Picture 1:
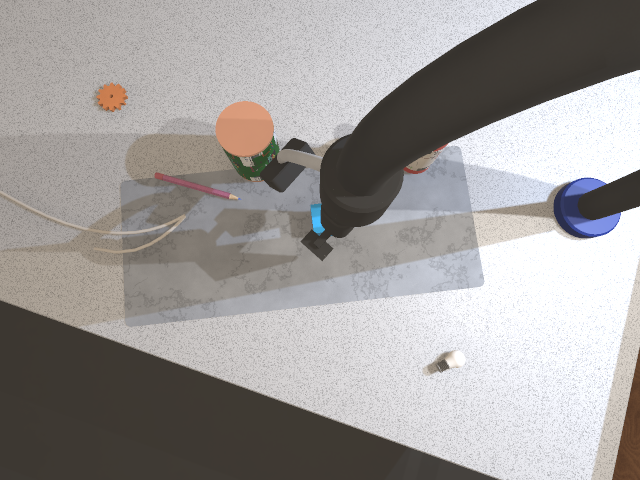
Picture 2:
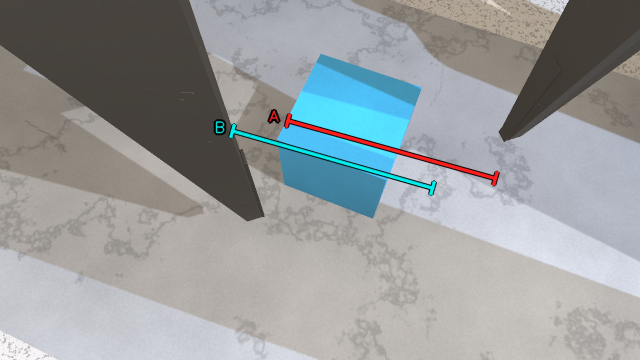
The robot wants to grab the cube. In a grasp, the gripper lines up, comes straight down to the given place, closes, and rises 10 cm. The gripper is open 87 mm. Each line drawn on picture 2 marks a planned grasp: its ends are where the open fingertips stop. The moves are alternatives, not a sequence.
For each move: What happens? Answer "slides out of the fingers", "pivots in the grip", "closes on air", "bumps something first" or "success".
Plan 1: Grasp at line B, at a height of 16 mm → success
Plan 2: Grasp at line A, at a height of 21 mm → success
